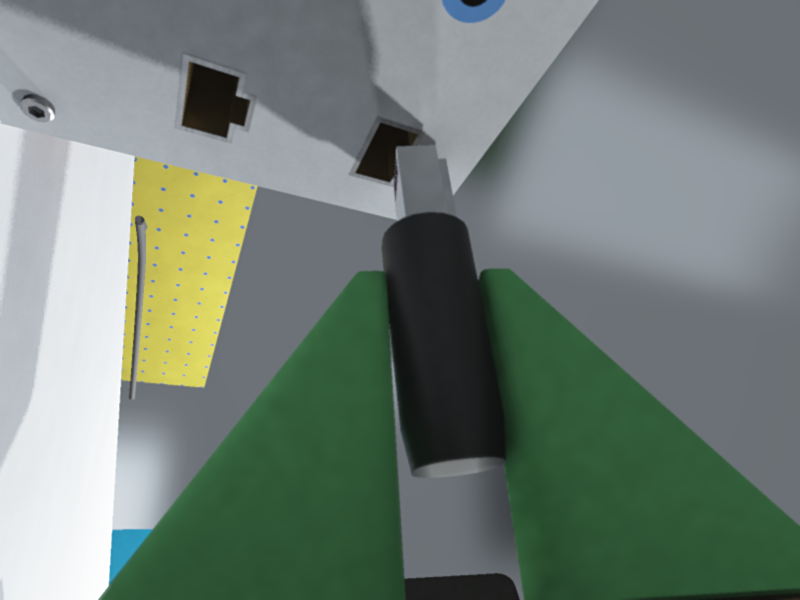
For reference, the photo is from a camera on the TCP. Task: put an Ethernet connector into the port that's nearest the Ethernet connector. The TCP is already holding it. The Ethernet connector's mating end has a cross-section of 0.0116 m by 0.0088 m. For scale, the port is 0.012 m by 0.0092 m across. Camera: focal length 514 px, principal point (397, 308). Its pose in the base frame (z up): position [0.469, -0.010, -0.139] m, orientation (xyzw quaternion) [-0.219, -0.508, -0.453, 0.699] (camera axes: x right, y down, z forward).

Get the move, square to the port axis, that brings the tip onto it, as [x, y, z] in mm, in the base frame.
[0.0, 0.3, -5.1]
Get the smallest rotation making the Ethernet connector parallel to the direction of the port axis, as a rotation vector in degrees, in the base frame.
[0, 3, -4]
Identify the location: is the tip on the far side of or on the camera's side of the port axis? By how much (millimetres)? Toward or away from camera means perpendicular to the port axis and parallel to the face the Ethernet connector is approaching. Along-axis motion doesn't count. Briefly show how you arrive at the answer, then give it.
Tip at (413, 168), port at (385, 154)
Gap along the axis ≈ 2.0 mm
Pushed straight in, it lands at (412, 160)
Its miss has a component of 9.4 px away from the camera
Scale that way ≈ 4.32 px/mm
Offset = 9.4 / 4.32 = 2.2 mm
So: far side, 2.2 mm
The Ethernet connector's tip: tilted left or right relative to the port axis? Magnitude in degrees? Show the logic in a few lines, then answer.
Tip at (413, 168)
50 mm back along its center line: (456, 458)
If it were straight, that would be at (448, 452)
The difference has a component of 8.0 px right
At about 7.72 px/mm, that's 8.0 / 7.72 = 1.0 mm
Its back end leans asin(1.0 / 50) = 1° that way, so its tip points left
So: left, 1 deg
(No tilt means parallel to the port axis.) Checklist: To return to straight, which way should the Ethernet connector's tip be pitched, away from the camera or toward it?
The tip should be pitched 5° away from the camera.
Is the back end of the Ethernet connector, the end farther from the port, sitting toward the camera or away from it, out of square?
Away from it
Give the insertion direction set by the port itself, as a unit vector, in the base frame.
[-1.00, 0.00, 0.00]
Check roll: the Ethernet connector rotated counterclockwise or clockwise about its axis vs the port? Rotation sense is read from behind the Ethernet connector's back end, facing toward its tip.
counterclockwise
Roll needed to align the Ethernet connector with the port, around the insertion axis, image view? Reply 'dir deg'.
cw 22
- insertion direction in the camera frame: [-0.07, -0.86, 0.51]
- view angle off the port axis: 42 deg
